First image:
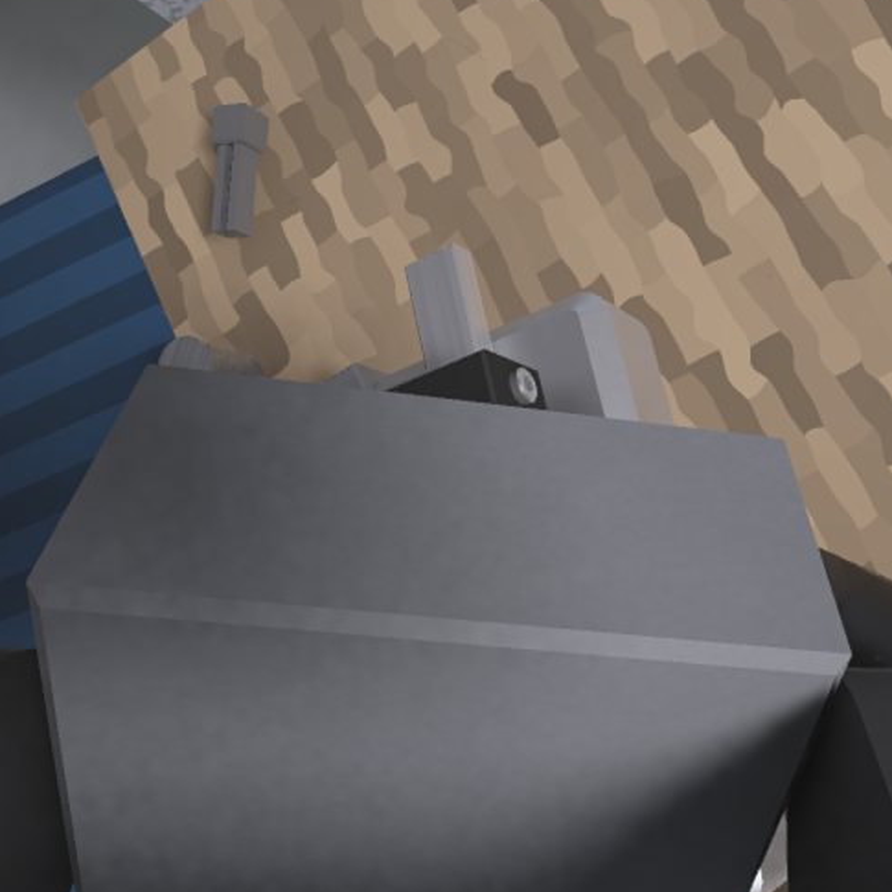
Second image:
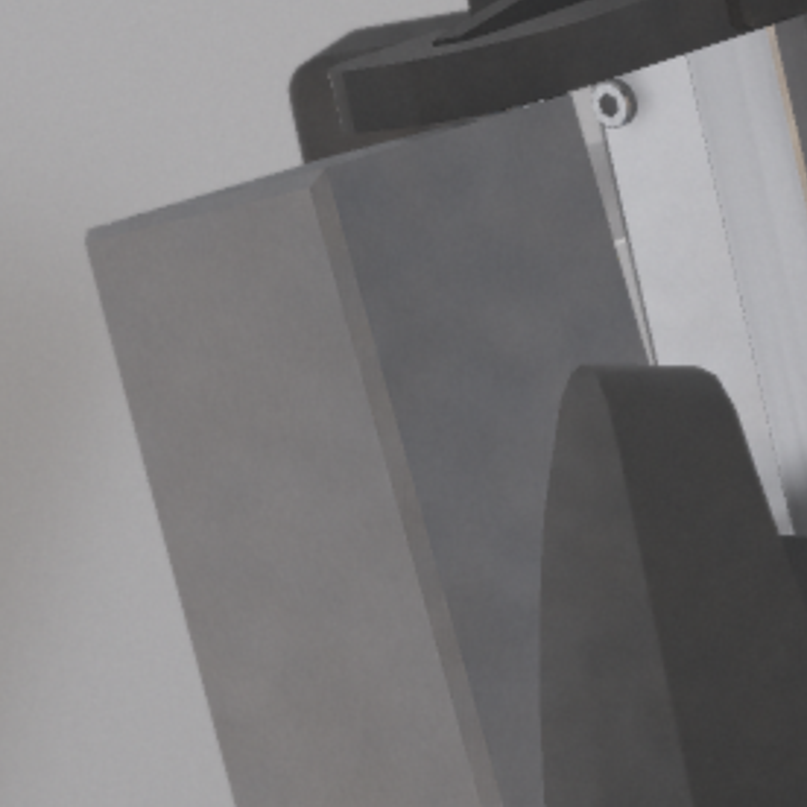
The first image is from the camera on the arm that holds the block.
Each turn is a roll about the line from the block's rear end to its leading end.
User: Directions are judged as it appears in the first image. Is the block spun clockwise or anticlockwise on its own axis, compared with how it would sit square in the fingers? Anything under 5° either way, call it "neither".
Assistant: Clockwise
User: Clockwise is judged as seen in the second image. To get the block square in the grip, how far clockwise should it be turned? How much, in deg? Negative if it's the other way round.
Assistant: 6.2
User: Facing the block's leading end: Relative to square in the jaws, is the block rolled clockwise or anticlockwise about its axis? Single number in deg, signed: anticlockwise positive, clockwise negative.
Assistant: 6.2
